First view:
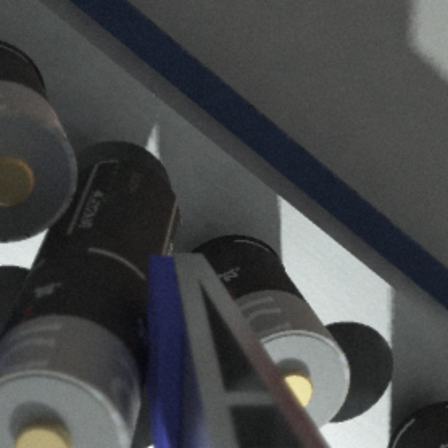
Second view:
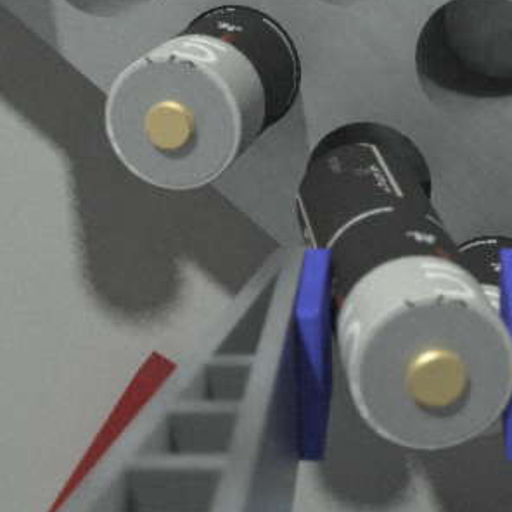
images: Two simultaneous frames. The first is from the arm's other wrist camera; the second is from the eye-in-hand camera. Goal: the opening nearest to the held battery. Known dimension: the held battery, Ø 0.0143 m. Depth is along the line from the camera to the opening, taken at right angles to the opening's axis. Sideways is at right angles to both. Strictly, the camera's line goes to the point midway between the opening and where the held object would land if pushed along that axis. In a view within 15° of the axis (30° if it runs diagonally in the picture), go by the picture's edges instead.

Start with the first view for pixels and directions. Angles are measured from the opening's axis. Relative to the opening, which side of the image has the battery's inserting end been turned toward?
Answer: Right
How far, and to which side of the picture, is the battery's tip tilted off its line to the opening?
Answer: 16.8° to the right
